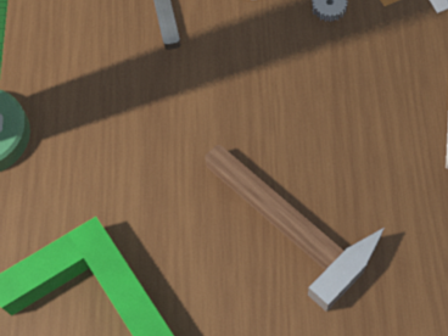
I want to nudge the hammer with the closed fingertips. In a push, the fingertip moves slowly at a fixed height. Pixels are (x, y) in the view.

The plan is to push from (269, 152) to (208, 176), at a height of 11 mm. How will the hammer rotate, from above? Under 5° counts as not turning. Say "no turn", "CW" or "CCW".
CCW

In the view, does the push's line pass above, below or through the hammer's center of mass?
Above it

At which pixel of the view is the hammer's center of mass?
(336, 264)

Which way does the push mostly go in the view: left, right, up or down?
left
